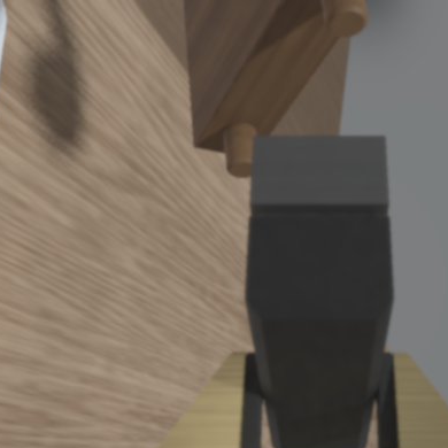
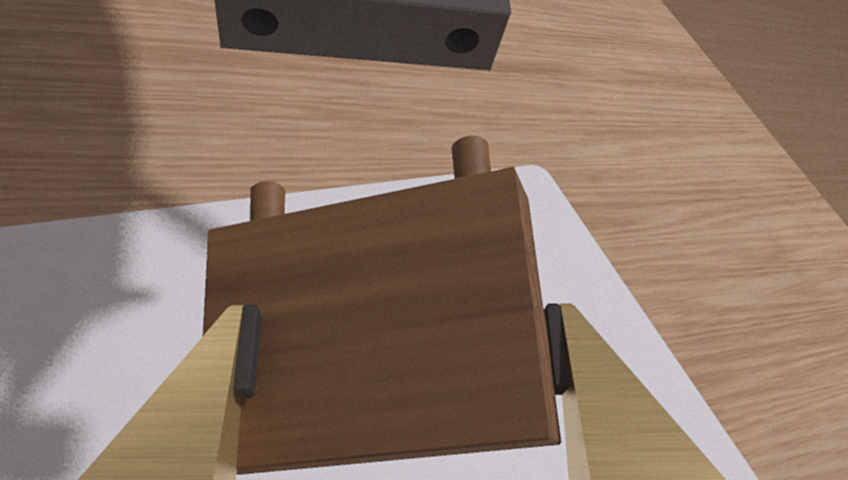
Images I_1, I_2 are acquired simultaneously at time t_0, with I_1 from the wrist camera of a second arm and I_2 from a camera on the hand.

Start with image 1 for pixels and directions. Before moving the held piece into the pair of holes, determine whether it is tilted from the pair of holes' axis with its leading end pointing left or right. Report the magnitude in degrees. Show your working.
Leading end at [289, 105]
20 mm back along its center line: [277, 18]
If it were straight, that would be at [291, 21]
The difference has a component of 14.2 px left
At about 5.53 px/mm, that's 14.2 / 5.53 = 2.6 mm
Its rear end leans asin(2.6 / 20) = 7° that way, so its leading end points right
Answer: 7° right

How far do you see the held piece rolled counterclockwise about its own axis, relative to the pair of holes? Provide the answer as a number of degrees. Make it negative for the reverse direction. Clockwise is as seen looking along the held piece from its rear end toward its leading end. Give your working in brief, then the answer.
Across its leading end, its midline runs from [273, 101] to [305, 109]
Matched to the pair of holes, that would run from [271, 107] to [307, 104]
So it's rolled about 28° counterclockwise
Answer: 28

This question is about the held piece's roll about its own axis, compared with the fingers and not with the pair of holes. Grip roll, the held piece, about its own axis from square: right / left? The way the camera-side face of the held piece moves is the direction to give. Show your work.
Across its leading end, its midline runs from [273, 101] to [305, 109]
Square in the fingers, that would run from [271, 106] to [307, 105]
So it's rolled about 20° right
Answer: right

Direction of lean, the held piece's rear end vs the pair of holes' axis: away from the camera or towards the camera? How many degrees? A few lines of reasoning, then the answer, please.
Leading end at [289, 105]
20 mm back along its center line: [277, 18]
If it were straight, that would be at [291, 21]
The difference has a component of 3.0 px towards the camera
At about 4.29 px/mm, that's 3.0 / 4.29 = 0.7 mm
Its rear end leans asin(0.7 / 20) = 2° that way, so its leading end points away from the camera
Answer: 2° towards
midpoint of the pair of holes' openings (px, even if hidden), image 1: [319, 251]
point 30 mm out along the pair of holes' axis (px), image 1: [319, 99]
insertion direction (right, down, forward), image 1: [0.00, 0.88, -0.48]
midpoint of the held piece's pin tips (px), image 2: [364, 166]
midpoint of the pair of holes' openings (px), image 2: [363, 31]
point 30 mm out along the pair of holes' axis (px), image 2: [365, 157]
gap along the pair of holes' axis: 28.3 mm
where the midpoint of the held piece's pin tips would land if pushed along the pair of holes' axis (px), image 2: [363, 50]
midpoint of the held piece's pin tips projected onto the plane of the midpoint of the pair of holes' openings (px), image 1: [286, 249]

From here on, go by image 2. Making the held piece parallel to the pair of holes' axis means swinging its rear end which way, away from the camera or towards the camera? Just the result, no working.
towards

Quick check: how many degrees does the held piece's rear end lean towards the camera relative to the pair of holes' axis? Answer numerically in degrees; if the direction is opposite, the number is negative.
-8
